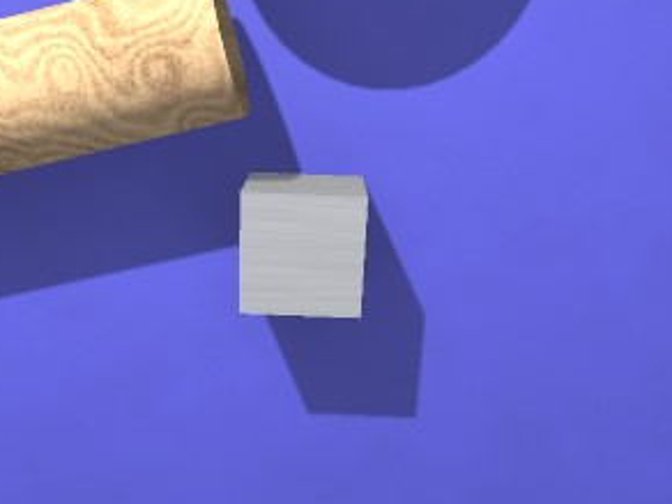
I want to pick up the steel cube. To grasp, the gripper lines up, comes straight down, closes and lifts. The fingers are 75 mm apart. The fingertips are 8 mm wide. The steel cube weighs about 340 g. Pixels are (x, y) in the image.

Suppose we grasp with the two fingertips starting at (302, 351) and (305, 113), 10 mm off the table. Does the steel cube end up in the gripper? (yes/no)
yes
